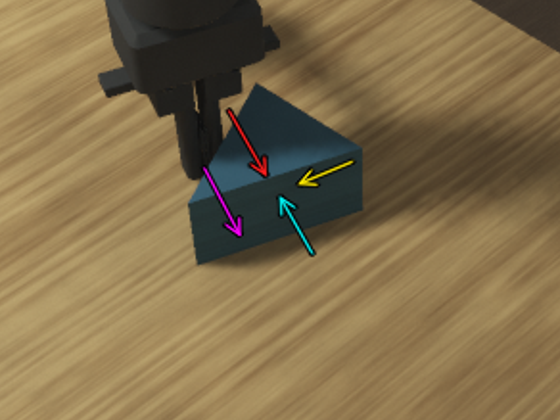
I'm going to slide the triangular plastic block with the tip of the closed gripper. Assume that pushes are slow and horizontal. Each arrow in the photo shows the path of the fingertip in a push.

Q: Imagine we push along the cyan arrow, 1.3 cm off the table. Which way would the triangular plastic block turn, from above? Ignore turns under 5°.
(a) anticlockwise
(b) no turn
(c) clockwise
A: b
